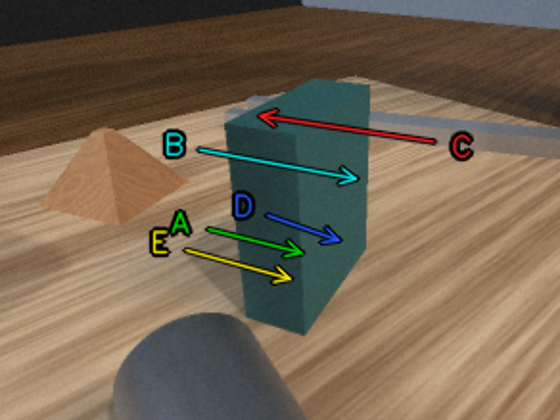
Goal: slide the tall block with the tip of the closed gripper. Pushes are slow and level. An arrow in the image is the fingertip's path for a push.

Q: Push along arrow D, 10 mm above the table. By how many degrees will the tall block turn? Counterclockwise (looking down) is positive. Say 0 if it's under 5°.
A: -20
